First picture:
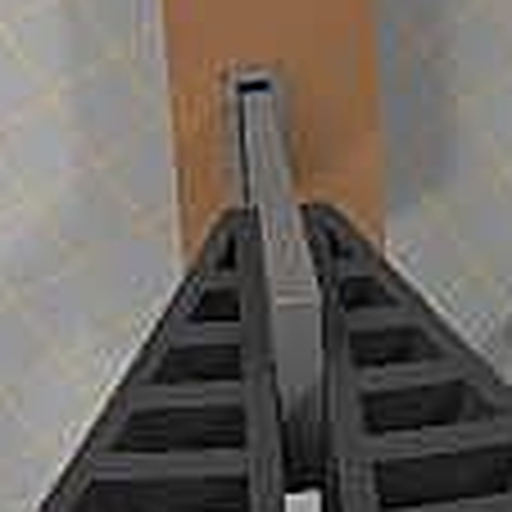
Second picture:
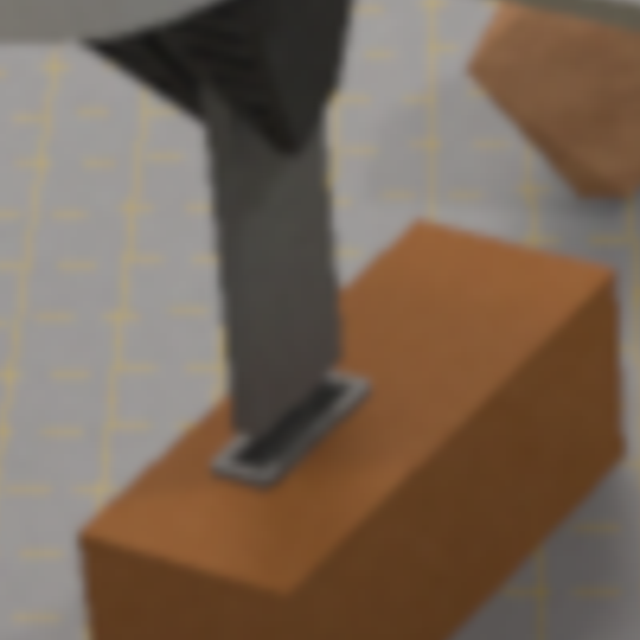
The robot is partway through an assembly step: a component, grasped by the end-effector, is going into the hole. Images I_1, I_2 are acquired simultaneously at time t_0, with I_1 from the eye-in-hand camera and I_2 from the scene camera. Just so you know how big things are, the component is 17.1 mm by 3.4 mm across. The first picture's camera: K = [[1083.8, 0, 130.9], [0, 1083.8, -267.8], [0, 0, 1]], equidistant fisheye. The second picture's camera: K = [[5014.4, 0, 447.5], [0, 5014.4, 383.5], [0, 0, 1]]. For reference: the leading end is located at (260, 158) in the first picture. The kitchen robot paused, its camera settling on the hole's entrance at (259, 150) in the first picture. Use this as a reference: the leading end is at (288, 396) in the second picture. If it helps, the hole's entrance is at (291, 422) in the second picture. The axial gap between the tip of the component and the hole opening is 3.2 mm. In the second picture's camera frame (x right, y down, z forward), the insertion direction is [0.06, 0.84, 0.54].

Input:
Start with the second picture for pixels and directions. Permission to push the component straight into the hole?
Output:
Yes. It's lined up and straight, so slide it straight in.
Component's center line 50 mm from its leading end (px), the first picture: (292, 352)
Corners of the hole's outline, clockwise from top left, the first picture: (238, 84), (270, 81), (278, 214), (247, 217)
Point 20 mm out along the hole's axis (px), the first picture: (267, 207)
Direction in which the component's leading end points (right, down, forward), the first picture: [0.06, 0.07, 1.00]
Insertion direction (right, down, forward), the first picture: [0.07, 0.07, 0.99]
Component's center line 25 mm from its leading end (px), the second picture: (271, 194)
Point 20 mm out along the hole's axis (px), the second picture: (276, 262)
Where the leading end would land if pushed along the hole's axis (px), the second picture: (291, 422)
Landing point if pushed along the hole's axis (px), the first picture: (258, 150)

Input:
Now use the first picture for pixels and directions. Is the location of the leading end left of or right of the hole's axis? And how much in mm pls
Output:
0.0 mm
